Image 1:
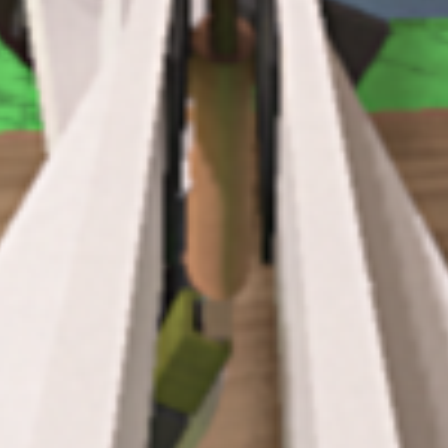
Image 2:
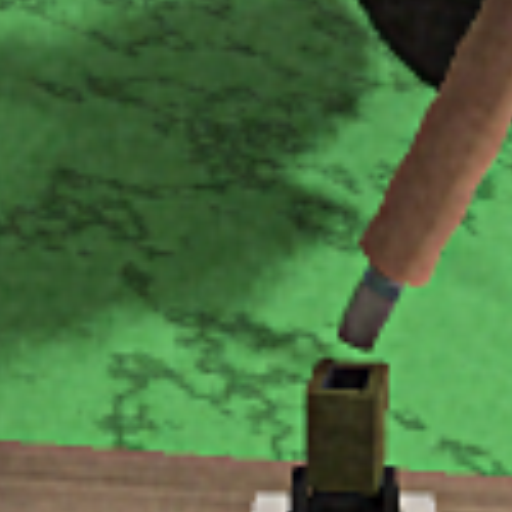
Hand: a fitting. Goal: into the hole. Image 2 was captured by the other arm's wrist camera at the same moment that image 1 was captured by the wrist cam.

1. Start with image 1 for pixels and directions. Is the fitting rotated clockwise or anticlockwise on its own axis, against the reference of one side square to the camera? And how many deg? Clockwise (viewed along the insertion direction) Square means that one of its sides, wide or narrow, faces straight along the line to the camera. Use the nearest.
Can't tell exactly from this view: probably between 7 deg clockwise and 35 deg anticlockwise. I'd look again from closer, or from another side.
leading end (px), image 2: [353, 337]
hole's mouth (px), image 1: [208, 320]
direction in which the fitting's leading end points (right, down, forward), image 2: [-0.44, 0.82, 0.36]
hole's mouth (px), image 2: [347, 377]
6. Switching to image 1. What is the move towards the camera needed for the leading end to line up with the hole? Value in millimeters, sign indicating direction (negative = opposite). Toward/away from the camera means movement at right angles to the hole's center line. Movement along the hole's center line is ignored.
-3.6
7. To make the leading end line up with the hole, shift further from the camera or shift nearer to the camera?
further
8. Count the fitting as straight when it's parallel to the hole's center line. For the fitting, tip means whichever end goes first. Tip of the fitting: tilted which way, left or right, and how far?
24° to the right
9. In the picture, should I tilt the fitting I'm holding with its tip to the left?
Yes
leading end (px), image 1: [217, 323]
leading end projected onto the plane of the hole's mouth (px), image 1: [206, 340]
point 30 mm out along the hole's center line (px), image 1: [323, 122]
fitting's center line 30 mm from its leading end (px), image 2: [504, 49]
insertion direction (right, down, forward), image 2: [0.00, 0.92, 0.39]
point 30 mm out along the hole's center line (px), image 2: [347, 49]
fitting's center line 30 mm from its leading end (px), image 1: [221, 100]
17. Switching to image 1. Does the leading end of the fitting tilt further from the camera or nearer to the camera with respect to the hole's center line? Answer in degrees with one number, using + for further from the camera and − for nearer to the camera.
11
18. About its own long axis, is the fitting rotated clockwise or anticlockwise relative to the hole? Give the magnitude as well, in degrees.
Unclear from this view: somewhere between 1 deg clockwise and 37 deg anticlockwise. I'd look again from closer, or from another side.
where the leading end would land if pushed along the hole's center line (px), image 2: [353, 362]
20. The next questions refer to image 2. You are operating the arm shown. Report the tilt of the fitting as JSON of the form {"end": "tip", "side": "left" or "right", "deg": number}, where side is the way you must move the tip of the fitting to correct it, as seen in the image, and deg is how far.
{"end": "tip", "side": "right", "deg": 26}
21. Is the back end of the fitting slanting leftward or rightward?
It slants rightward.
